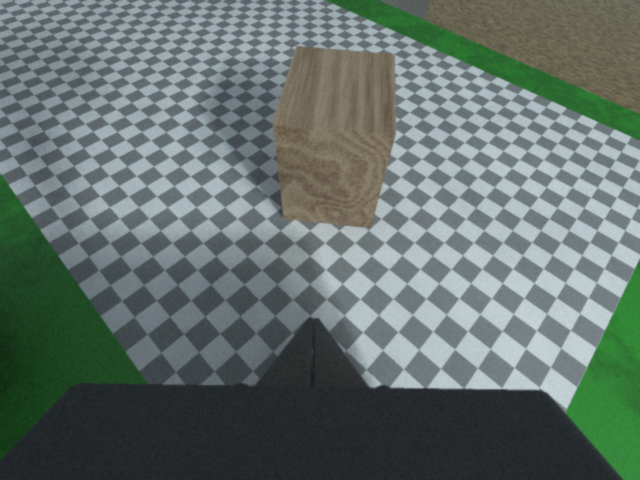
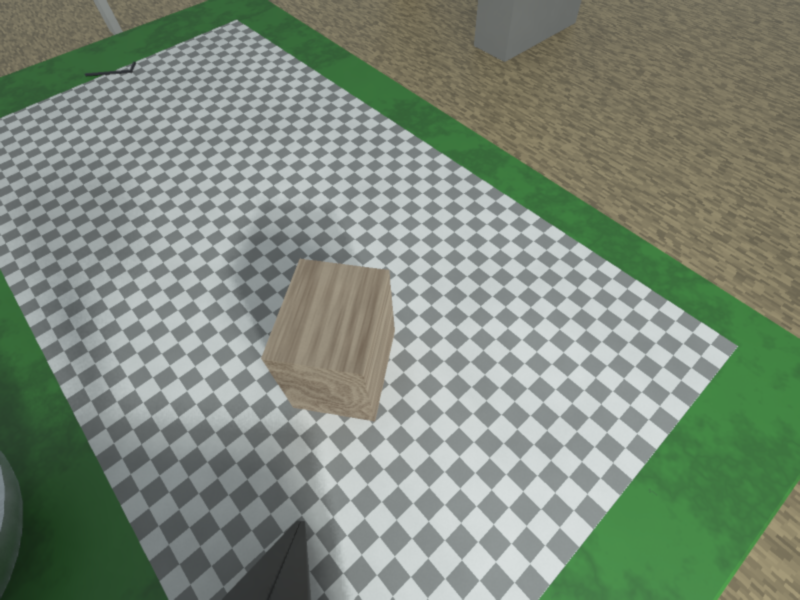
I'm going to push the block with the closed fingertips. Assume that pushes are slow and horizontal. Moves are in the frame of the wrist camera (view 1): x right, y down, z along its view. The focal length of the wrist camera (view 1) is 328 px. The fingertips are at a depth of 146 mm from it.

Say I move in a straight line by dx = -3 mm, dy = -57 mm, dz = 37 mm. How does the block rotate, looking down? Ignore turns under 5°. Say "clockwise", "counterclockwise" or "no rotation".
clockwise

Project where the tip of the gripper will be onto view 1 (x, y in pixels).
(310, 204)

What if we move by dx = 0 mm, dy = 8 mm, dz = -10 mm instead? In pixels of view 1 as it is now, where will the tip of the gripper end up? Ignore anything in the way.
(313, 348)
